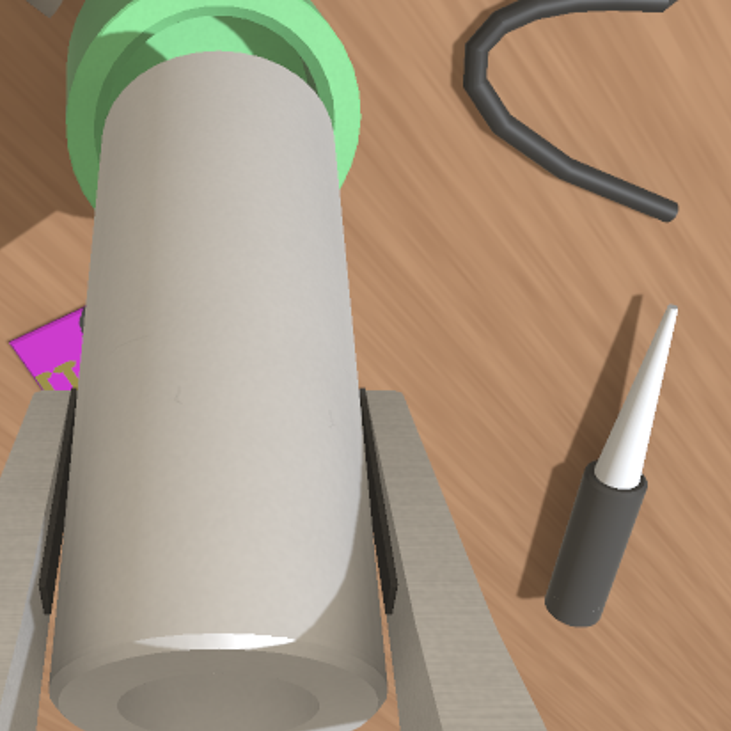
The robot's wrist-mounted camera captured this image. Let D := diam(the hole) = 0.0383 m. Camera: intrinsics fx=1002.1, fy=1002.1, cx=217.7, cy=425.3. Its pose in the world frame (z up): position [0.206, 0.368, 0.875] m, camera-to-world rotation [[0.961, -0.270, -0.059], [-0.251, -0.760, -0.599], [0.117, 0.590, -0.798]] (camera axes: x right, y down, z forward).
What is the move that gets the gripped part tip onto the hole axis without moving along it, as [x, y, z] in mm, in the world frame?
[0.6, -2.1, 0.0]
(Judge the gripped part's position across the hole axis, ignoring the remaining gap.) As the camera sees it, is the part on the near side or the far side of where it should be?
the near side
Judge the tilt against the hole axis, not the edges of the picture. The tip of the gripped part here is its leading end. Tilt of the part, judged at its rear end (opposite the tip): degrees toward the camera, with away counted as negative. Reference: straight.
-17°
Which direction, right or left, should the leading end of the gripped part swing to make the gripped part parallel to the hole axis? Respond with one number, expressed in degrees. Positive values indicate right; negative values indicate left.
-12
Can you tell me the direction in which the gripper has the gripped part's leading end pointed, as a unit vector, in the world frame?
[0.19, 0.29, -0.94]
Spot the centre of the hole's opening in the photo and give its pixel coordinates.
(215, 132)
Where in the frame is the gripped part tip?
(218, 151)
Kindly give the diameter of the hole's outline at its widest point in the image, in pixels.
220
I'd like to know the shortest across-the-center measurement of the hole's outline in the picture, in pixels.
210
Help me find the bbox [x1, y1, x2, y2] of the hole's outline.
[105, 18, 322, 233]
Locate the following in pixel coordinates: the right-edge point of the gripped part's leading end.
(332, 128)
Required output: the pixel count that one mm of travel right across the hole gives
5.7
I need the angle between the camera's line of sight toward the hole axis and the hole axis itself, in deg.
21
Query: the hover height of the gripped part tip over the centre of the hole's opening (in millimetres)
13.5
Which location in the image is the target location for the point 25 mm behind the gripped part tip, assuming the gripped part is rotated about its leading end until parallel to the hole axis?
(238, 216)
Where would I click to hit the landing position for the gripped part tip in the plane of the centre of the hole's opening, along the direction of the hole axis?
(209, 122)
